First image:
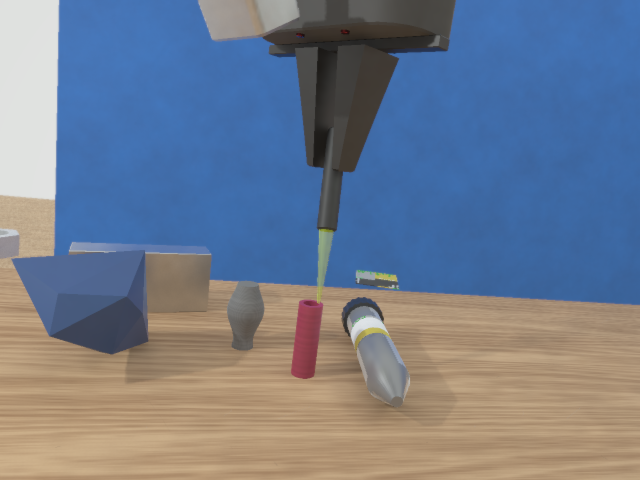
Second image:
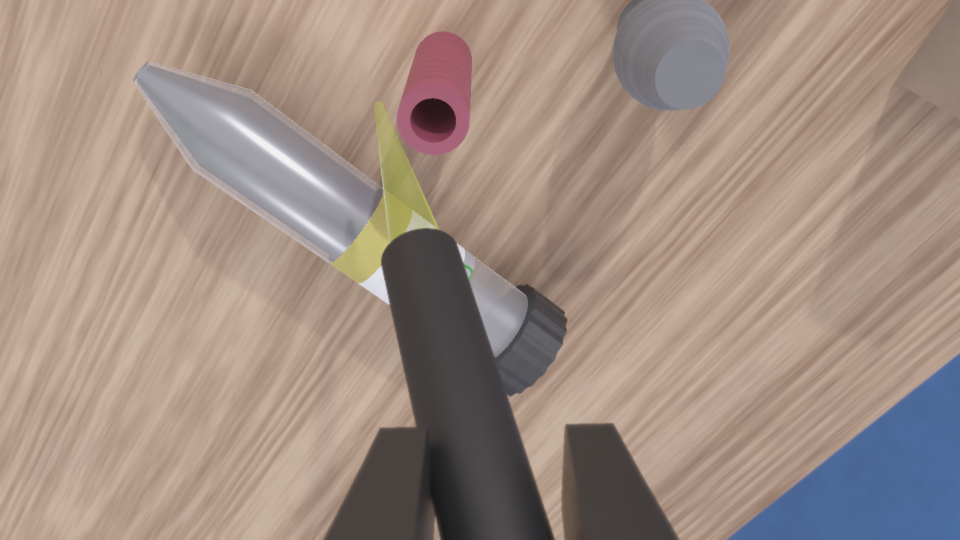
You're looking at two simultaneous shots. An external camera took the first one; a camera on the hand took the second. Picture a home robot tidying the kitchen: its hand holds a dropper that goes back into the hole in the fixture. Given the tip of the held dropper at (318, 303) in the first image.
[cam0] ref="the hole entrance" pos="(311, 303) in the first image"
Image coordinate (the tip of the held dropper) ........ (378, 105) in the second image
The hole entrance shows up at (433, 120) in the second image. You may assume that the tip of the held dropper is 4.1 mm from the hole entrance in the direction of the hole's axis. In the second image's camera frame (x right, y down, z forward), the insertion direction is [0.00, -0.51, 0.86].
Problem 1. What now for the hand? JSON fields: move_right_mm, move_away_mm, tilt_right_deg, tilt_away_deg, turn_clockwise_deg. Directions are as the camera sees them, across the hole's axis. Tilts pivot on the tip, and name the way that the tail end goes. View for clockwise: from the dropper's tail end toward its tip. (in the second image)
{"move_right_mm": 11.1, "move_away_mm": 1.3, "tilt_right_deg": -18, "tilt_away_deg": -9, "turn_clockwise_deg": 0}
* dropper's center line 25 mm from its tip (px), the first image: (323, 260)
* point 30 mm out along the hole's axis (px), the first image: (317, 255)
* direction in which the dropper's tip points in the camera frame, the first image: [-0.11, 0.98, -0.15]
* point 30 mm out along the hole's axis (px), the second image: (422, 181)
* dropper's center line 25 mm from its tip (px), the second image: (399, 183)
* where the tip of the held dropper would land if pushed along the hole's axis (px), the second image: (381, 98)
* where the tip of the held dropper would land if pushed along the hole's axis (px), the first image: (317, 310)
